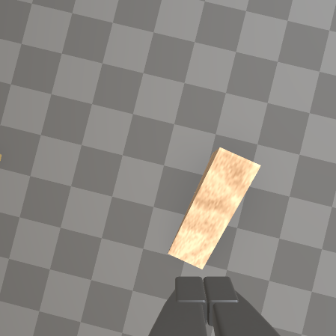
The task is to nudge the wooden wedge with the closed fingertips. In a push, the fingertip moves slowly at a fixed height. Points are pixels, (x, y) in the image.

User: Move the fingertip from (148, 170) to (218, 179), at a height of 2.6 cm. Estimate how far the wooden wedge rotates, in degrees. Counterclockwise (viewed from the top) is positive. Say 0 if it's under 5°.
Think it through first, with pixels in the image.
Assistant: In the image, it goes mostly right.
The center of mass is at (216, 196).
The push's line passes above the center of mass.
Pushing right, above the center of mass, turns it clockwise.
Answer: -24
